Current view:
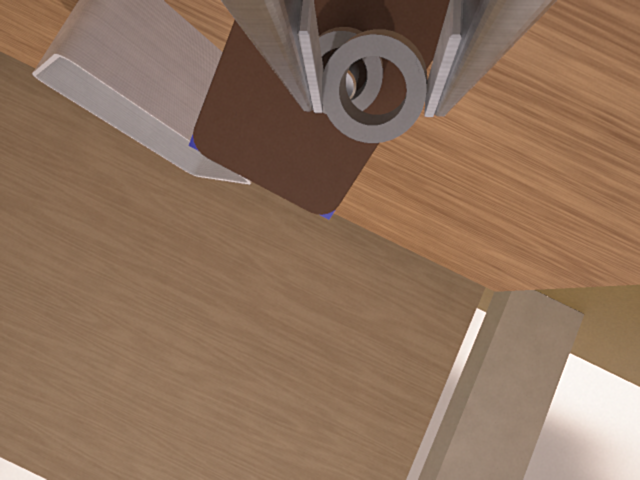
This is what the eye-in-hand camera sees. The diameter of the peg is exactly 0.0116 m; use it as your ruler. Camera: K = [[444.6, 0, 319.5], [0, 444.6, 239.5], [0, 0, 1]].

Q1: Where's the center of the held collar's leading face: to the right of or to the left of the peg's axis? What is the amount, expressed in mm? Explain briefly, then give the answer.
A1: Leading end at (377, 83), peg at (337, 86)
Gap along the axis ≈ 10.1 mm
Pushed straight on, it lands at (377, 75)
Its miss has a component of 39.8 px to the right
Scale that way ≈ 3.31 px/mm
Offset = 39.8 / 3.31 = 12.0 mm
=> Right, 12.0 mm
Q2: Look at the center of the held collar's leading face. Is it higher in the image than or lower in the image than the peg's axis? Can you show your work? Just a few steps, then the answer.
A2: Leading end at (377, 83), peg at (337, 86)
Gap along the axis ≈ 10.1 mm
Pushed straight on, it lands at (377, 75)
Its miss has a component of 12.6 px toward the top of the picture
Scale that way ≈ 3.43 px/mm
Offset = 12.6 / 3.43 = 3.7 mm
=> Higher
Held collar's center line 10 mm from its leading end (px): (372, 91)
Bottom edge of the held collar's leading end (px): (373, 131)
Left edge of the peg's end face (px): (320, 86)
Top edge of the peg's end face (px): (337, 69)
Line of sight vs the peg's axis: 14°
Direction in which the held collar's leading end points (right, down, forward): [0.22, -0.52, 0.82]
